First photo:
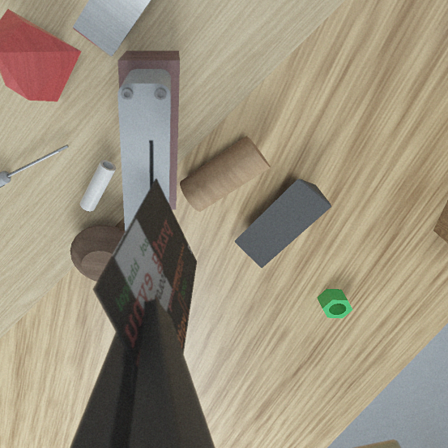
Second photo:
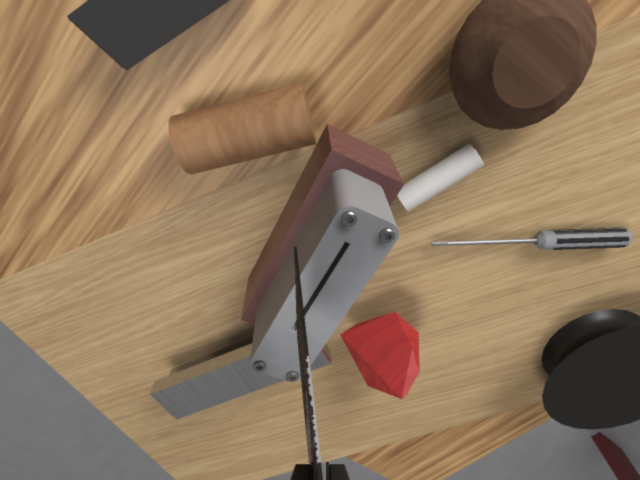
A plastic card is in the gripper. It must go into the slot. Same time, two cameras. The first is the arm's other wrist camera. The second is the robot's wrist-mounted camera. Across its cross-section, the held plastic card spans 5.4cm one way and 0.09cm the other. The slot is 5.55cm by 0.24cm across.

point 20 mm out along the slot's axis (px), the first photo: (149, 199)
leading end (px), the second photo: (296, 296)
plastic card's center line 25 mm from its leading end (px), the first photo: (168, 246)
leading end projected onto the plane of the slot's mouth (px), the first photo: (176, 196)
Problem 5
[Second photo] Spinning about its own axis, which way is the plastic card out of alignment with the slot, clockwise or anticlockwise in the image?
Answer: It's out anticlockwise.
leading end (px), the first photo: (176, 220)
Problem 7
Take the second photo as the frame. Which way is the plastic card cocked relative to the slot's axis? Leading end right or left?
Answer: left
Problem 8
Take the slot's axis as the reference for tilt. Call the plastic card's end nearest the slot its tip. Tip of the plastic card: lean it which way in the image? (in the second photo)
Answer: Right
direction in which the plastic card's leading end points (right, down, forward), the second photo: [-0.12, -0.68, 0.72]
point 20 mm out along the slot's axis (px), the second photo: (319, 320)
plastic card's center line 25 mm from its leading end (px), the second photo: (302, 353)
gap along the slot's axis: 0.0243 m
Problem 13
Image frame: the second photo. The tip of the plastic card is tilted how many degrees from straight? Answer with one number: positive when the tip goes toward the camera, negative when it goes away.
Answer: +12°
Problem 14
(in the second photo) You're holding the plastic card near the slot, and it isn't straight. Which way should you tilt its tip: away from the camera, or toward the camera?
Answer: away
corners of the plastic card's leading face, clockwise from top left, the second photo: (294, 248), (296, 248), (299, 334), (296, 335)
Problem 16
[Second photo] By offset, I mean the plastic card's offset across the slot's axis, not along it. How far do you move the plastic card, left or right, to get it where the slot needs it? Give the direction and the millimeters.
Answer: 9.0 mm right
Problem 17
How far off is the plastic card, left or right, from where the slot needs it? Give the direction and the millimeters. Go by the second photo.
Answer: 9.0 mm left
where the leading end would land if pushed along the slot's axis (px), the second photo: (297, 260)
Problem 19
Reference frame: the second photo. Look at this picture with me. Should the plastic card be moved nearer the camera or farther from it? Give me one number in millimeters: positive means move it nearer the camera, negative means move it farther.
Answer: -16.2 mm
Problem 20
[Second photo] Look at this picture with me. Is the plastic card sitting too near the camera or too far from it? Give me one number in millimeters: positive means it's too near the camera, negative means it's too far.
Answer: +16.2 mm
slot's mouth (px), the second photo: (318, 290)
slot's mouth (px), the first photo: (151, 181)
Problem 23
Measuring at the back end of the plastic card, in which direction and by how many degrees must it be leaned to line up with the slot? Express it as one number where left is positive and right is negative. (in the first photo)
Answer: -10°
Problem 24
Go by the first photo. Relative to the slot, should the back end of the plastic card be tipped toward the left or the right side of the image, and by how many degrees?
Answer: Toward the right side, 10 degrees
